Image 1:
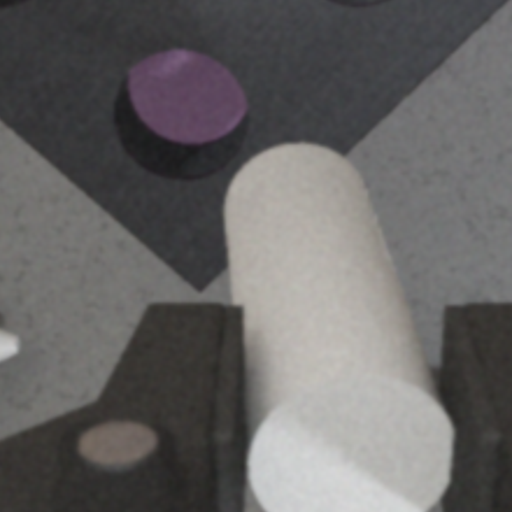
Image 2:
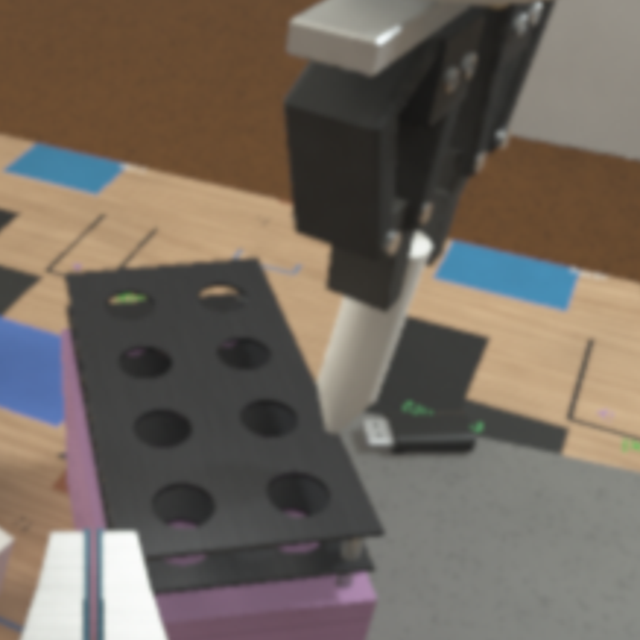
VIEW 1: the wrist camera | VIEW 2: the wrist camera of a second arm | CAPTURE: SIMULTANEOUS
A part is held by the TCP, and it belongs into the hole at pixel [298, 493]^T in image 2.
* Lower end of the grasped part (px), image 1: (285, 160)
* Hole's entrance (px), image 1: (181, 117)
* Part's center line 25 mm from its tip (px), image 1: (307, 257)
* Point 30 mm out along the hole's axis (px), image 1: (158, 196)
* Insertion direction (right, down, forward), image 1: [0.00, -0.40, 0.92]
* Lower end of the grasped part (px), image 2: (333, 429)
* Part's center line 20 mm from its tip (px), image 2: (353, 370)
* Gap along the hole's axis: 14.8 mm
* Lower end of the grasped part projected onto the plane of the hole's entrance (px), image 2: (325, 468)
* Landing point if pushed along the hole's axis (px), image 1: (285, 124)
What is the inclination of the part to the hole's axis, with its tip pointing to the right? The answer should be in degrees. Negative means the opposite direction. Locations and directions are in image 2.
-6
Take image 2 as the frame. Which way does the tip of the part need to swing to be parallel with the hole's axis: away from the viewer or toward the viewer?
Away
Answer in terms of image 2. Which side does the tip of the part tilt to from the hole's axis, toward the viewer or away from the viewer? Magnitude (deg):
3° toward
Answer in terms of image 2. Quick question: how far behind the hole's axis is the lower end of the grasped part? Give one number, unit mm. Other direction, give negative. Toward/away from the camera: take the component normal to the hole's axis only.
12.3
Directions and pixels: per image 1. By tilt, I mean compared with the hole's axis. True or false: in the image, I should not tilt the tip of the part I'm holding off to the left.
True
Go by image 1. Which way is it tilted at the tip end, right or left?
left
